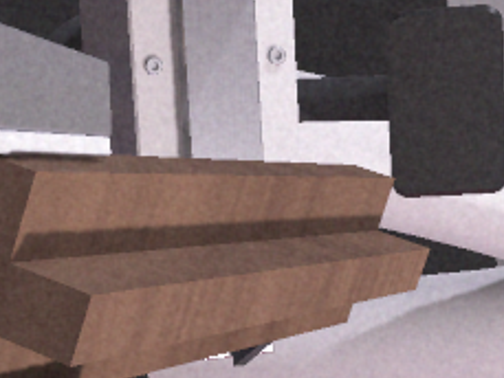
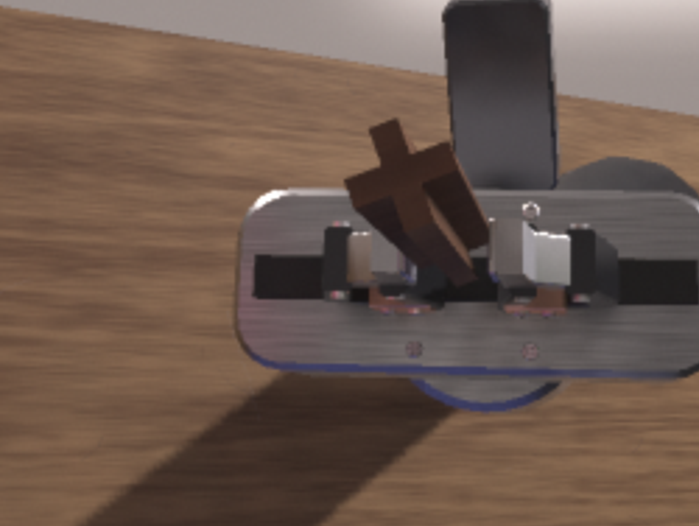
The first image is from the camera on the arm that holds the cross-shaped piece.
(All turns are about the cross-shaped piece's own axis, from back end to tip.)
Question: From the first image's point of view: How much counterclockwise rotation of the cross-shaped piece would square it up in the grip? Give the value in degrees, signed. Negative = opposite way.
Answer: 21

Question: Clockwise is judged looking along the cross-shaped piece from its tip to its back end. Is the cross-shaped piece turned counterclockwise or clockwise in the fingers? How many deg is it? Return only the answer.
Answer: counterclockwise, 21°

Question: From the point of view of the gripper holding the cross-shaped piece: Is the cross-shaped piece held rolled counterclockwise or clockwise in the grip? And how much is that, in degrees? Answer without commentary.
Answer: clockwise, 21°
